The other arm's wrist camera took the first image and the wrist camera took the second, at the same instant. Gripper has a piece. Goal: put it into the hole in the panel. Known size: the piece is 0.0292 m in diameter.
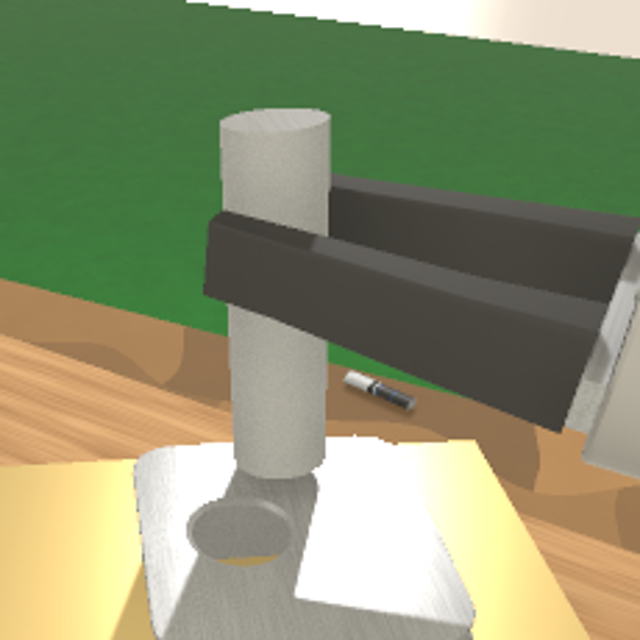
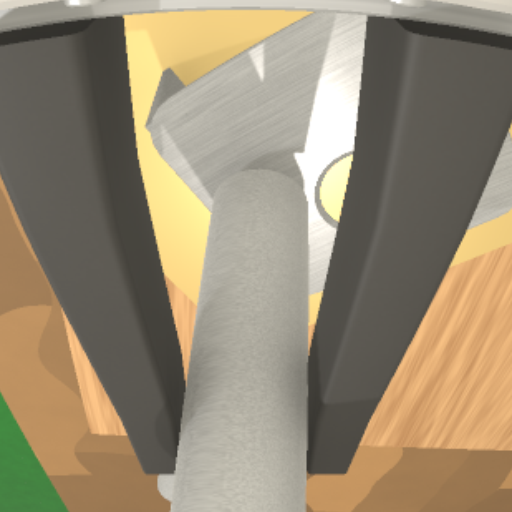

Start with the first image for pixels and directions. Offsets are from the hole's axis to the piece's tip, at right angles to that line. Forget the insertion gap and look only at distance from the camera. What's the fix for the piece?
Move it toward the camera.
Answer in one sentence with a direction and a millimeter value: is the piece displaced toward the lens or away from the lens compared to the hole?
It is displaced 32.4 mm away from the lens.
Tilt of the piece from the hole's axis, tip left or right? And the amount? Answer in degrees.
right, 5 degrees
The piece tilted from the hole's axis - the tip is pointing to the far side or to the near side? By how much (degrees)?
near side, 6 degrees
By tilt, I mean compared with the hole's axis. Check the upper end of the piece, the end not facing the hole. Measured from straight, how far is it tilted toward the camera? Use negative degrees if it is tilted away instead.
-6°
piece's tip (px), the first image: (279, 455)
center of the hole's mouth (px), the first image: (241, 530)
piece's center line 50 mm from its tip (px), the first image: (277, 307)
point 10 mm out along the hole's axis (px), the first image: (243, 504)
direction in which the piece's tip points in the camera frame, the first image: [0.08, 0.83, 0.55]
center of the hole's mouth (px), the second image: (367, 193)
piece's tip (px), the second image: (260, 206)
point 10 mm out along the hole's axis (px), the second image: (372, 211)
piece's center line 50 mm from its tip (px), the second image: (250, 337)
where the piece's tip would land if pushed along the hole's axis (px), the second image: (260, 196)
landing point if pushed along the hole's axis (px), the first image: (278, 469)
